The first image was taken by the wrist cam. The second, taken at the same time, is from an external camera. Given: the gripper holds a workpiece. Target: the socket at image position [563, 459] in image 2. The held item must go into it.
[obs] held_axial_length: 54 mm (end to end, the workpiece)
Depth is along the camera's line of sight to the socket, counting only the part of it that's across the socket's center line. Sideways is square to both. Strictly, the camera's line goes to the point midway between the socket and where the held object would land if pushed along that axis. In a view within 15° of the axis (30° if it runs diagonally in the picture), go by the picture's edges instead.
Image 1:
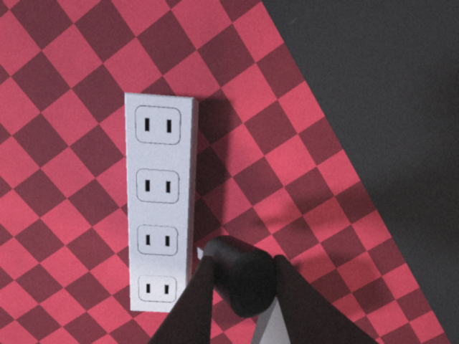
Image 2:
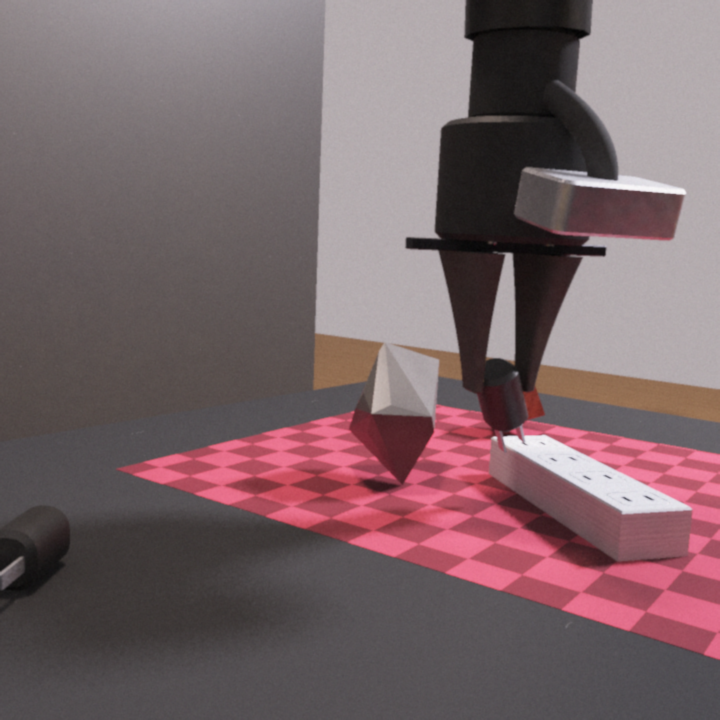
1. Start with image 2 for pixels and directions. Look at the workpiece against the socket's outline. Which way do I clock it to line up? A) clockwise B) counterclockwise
A
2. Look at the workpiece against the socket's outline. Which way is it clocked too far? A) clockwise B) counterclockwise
B
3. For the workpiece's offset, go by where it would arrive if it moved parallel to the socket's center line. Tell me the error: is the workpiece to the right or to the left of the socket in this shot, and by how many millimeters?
To the left, 29 millimeters
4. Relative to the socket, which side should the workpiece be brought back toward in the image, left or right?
Right
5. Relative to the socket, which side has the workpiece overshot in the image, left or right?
Left
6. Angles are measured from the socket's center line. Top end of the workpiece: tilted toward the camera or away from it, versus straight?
Toward
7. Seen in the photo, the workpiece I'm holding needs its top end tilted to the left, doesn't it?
No
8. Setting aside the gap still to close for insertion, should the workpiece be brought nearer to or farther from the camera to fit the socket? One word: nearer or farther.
farther
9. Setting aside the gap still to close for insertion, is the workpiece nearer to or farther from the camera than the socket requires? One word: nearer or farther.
nearer
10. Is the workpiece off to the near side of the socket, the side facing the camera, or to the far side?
near
